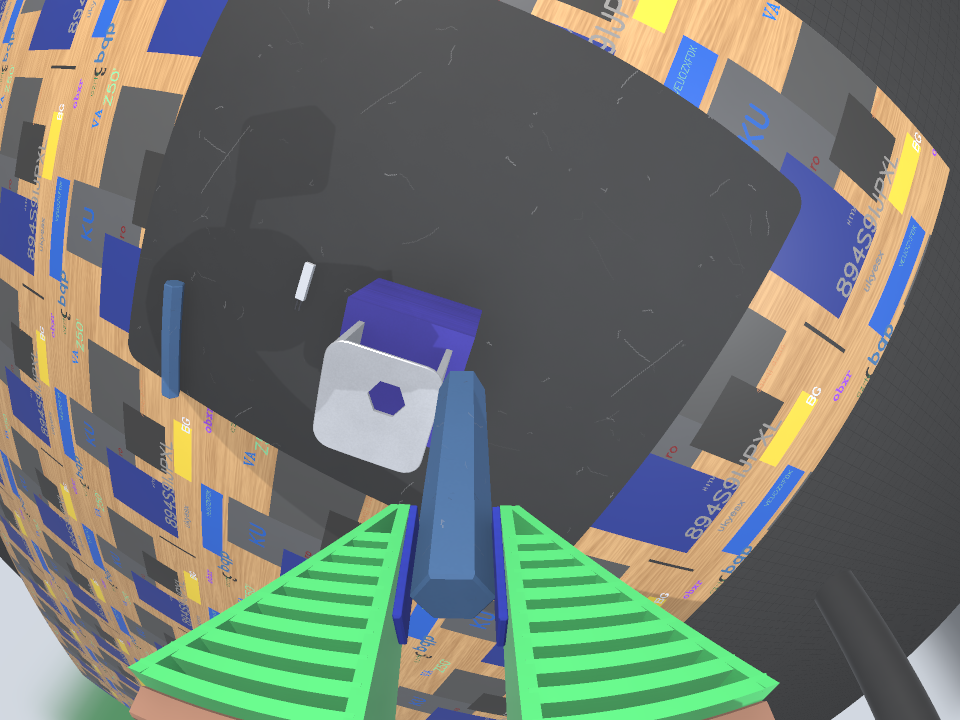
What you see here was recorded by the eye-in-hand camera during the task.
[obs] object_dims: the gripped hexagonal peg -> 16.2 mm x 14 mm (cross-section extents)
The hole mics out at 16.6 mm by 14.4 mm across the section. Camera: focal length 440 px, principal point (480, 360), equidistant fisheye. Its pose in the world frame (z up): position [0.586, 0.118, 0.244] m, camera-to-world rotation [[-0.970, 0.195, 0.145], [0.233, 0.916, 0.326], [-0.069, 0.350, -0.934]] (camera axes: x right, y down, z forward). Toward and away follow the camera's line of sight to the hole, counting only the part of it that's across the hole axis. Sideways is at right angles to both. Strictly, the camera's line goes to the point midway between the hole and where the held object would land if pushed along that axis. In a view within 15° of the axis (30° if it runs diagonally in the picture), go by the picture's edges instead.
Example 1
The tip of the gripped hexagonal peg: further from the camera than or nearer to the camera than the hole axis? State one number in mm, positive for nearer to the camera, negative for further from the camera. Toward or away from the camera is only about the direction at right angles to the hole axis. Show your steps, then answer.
Tip at (461, 388), hole at (386, 399)
Gap along the axis ≈ 15.1 mm
Pushed straight in, it lands at (466, 372)
Its miss has a component of 57.9 px nearer to the camera
Scale that way ≈ 2.27 px/mm
Offset = 57.9 / 2.27 = 25.5 mm
Final answer: 25.5
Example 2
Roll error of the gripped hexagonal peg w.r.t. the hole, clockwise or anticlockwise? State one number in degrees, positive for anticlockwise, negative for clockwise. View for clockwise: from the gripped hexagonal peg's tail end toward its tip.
17
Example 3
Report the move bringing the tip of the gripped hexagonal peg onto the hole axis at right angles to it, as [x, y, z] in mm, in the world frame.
[35.0, 4.9, 0.0]
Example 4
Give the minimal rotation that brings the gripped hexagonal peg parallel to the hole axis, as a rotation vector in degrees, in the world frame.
[3, 4, 0]
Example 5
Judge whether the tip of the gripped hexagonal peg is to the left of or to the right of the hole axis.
Right
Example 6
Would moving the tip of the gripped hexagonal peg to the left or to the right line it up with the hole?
Left
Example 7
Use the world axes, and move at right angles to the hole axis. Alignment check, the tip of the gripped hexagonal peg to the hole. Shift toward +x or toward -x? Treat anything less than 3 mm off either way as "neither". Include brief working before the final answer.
Move to the right ≈ -24.4 mm, along [-0.78, 0.62, 0.00]
Move further from the camera ≈ 25.5 mm, along [0.62, 0.78, 0.00]
x: -24.4 × -0.78 + 25.5 × 0.62 = 34.8 mm
Final answer: +x
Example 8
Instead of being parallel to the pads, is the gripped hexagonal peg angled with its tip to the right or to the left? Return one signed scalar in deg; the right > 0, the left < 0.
0
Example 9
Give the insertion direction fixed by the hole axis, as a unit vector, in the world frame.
[0.00, 0.00, -1.00]
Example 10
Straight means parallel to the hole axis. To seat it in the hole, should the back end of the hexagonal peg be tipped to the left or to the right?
left
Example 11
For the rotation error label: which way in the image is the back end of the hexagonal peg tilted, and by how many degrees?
Right, 5°
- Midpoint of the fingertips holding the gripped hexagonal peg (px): (455, 521)
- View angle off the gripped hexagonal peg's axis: 26 degrees
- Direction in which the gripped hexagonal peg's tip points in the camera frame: [-0.01, -0.38, 0.92]
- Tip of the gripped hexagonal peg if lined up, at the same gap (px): (376, 416)
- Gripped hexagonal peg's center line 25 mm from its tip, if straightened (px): (453, 422)
